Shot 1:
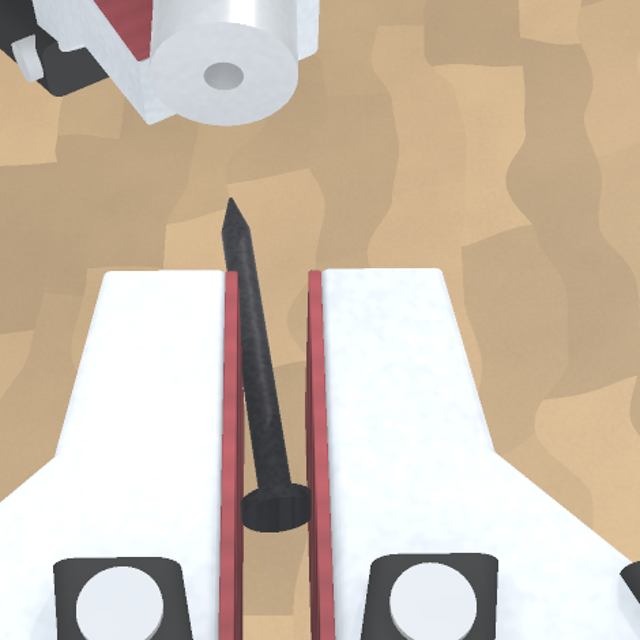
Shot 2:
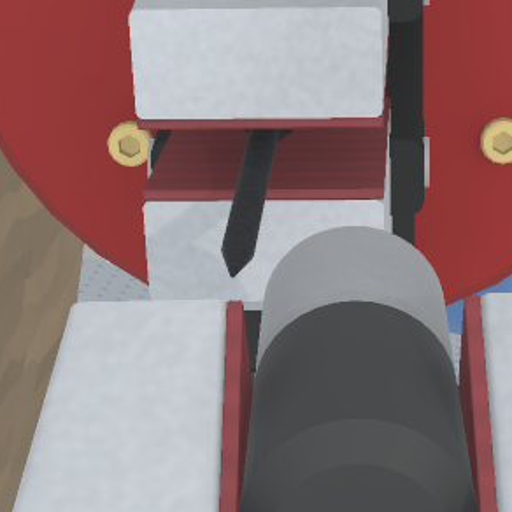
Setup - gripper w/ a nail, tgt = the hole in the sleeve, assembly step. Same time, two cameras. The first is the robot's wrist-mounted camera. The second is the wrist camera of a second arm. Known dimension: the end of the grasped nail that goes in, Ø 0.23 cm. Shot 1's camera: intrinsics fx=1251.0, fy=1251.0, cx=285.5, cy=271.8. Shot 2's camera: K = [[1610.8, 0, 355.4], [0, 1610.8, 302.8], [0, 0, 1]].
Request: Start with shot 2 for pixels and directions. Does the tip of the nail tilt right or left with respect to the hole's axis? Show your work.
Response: Tip at (232, 275)
20 mm back along its center line: (260, 148)
If it were straight, that would be at (248, 179)
The difference has a component of 10.6 px right
At about 12.99 px/mm, that's 10.6 / 12.99 = 0.8 mm
Its rear end leans asin(0.8 / 20) = 2° that way, so its tip points left
Answer: left
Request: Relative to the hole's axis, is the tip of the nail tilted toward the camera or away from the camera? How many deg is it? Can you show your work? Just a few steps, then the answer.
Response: Tip at (232, 275)
20 mm back along its center line: (260, 148)
If it were straight, that would be at (248, 179)
The difference has a component of 32.7 px toward the camera
At about 12.37 px/mm, that's 32.7 / 12.37 = 2.6 mm
Its rear end leans asin(2.6 / 20) = 7° that way, so its tip points away from the camera
Answer: away, 7°
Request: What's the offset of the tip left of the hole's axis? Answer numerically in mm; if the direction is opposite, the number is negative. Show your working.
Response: Tip at (232, 275), hole at (353, 311)
Gap along the axis ≈ 5.7 mm
Pushed straight in, it lands at (227, 309)
Its miss has a component of 126.6 px left
Scale that way ≈ 15.93 px/mm
Offset = 126.6 / 15.93 = 7.9 mm
Answer: +7.9
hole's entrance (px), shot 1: (223, 76)
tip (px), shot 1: (230, 199)
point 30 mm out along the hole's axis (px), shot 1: (217, 426)
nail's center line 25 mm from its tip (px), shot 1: (273, 477)
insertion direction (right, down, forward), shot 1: [-0.01, -0.82, 0.57]
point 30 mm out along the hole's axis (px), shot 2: (350, 163)
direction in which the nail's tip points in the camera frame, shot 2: [-0.04, 0.50, -0.86]
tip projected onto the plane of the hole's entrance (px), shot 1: (231, 144)
